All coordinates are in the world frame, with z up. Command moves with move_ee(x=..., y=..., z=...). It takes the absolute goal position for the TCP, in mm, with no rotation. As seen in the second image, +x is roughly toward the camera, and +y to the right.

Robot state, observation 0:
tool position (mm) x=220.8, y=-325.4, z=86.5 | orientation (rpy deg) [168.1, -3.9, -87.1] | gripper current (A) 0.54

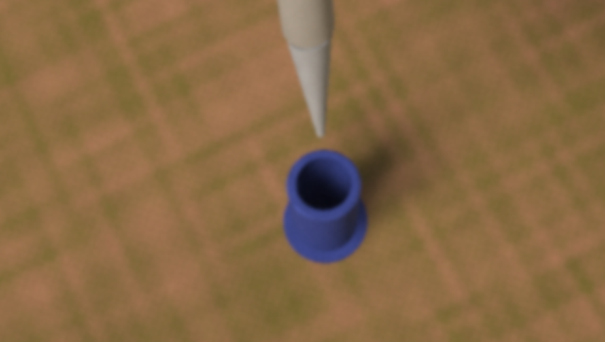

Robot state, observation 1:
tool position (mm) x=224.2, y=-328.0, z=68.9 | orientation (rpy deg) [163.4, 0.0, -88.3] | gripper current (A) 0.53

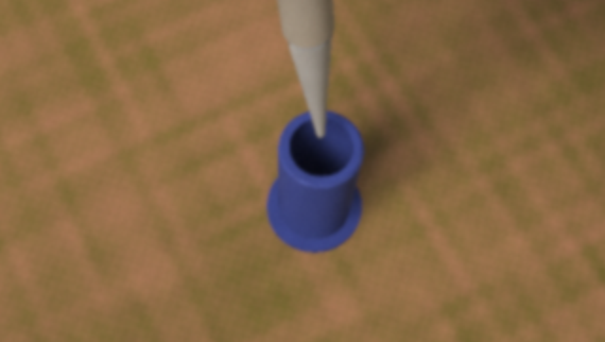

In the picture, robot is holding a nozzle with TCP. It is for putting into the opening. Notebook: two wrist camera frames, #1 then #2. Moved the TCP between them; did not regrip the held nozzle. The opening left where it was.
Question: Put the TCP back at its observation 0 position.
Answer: move_ee(x=220.8, y=-325.4, z=86.5)
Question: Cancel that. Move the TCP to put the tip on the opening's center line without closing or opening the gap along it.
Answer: move_ee(x=225.6, y=-327.9, z=68.9)
